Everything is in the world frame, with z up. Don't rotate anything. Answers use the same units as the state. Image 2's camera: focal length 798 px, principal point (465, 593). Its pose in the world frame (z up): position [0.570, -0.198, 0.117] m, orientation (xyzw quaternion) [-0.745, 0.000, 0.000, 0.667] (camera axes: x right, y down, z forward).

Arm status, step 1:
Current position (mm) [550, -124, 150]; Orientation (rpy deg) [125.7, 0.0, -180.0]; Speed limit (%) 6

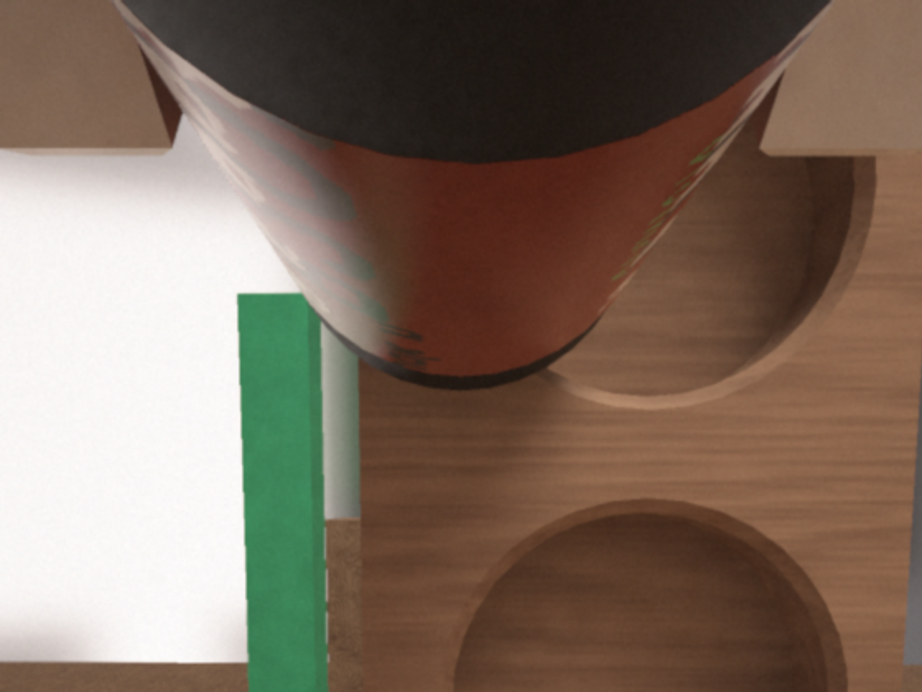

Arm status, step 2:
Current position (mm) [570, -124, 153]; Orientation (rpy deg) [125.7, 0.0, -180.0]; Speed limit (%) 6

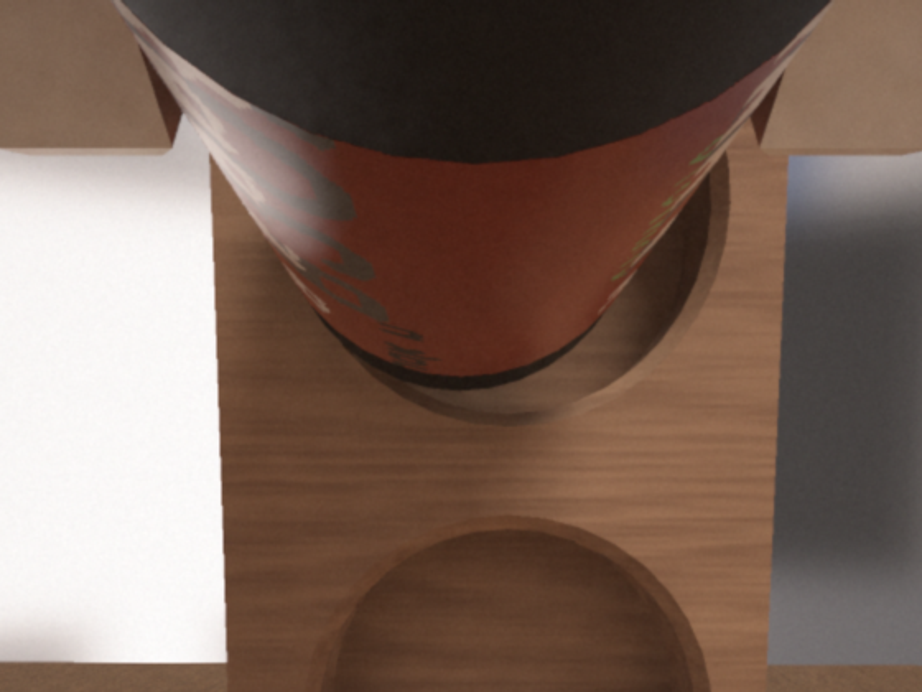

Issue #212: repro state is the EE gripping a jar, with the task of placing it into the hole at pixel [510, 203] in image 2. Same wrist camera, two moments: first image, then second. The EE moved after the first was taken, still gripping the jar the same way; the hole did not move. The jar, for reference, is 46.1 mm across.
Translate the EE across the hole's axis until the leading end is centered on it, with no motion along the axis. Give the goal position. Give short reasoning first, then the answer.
Now at [570, -124, 153]
Move by [7, 0, 2]
x: 570 + 7 = 577
y: -124 + 0 = -124
z: 153 + 2 = 155
Final answer: [577, -124, 155]
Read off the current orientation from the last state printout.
[125.7, 0.0, -180.0]
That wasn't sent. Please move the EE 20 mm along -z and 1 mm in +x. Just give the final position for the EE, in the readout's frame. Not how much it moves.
[571, -124, 133]
